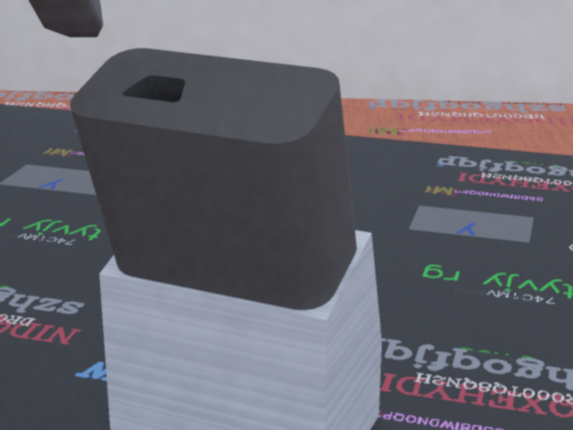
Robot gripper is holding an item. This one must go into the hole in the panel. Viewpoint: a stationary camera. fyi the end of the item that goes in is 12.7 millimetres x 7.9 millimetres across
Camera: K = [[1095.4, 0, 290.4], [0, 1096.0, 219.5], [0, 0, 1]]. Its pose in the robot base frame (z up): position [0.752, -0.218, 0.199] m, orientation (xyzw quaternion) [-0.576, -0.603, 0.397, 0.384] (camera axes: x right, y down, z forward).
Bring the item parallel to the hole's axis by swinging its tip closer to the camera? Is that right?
Yes
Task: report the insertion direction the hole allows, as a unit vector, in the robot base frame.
[-0.29, 0.11, -0.95]
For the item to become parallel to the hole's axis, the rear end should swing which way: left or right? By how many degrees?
8° right
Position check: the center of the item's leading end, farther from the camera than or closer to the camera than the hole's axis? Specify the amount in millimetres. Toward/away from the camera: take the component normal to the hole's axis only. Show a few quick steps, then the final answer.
Tip at (85,29), hole at (158,87)
Gap along the axis ≈ 11.0 mm
Pushed straight in, it lands at (97,75)
Its miss has a component of 26.2 px farther from the camera
Scale that way ≈ 2.48 px/mm
Offset = 26.2 / 2.48 = 10.6 mm
=> 10.6 mm farther
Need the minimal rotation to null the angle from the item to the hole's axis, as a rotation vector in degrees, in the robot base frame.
[-3, -22, -2]
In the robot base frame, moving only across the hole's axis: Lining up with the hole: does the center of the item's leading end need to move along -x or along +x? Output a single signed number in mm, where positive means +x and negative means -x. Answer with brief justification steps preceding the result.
Move right ≈ 11.6 mm, along [-0.24, 0.95, 0.18]
Move farther from the camera ≈ -10.6 mm, along [-0.93, -0.28, 0.25]
x: 11.6 × -0.24 + -10.6 × -0.93 = 7.1 mm
=> 7.1
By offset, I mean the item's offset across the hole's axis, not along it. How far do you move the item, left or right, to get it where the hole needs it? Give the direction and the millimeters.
11.6 mm right
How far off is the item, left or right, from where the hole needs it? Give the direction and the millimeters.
11.6 mm left
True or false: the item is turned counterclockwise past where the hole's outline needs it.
True
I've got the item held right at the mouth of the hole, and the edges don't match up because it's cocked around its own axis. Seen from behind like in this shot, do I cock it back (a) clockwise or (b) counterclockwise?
a
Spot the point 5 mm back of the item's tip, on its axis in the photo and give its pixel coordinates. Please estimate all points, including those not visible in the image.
(76,14)
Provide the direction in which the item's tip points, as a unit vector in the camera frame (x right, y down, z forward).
[0.16, 0.47, 0.87]
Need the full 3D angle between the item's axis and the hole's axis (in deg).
22
